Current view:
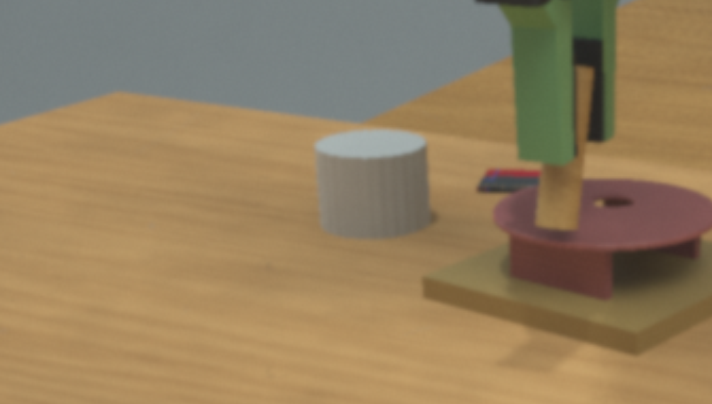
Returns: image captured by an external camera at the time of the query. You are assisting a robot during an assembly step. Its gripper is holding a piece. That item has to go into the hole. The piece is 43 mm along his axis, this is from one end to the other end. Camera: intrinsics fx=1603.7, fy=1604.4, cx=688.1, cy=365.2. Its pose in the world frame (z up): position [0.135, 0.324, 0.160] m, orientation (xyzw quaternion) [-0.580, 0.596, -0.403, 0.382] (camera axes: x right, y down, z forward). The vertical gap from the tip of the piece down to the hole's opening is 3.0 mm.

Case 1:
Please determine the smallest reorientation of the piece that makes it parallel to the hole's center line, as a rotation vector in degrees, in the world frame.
[-6, -13, 0]
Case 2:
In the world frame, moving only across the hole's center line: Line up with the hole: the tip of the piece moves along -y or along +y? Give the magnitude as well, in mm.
15 mm -y
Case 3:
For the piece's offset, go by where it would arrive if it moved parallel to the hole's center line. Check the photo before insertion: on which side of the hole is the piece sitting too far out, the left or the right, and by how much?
The left, 16 mm
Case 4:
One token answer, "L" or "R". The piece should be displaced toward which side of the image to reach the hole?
R
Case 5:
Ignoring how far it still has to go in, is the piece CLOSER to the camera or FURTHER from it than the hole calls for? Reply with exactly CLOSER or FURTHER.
CLOSER
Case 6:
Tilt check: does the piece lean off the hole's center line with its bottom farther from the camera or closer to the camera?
Closer
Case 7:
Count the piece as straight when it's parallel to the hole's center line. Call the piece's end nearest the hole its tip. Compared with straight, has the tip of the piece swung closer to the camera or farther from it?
closer
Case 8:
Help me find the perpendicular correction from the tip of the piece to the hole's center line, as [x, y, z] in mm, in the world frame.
[36.1, -15.3, 0.0]
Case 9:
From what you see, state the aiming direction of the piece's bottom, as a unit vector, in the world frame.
[-0.23, 0.11, -0.97]
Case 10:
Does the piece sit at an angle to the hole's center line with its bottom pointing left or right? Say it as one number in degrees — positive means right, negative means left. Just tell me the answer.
-6
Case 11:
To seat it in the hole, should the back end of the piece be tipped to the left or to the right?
left
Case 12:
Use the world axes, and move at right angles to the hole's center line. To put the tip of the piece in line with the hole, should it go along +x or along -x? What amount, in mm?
36 mm +x
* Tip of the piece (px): [556, 227]
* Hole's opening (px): [614, 199]
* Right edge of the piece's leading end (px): [577, 229]
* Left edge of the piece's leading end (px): [535, 224]
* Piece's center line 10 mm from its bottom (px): [560, 190]
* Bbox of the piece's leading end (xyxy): [535, 224, 577, 229]
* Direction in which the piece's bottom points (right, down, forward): [-0.11, 0.98, 0.16]
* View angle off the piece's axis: 85°
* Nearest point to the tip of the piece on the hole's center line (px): [613, 189]
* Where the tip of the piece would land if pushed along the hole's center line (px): [556, 237]
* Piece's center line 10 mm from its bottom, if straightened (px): [555, 191]
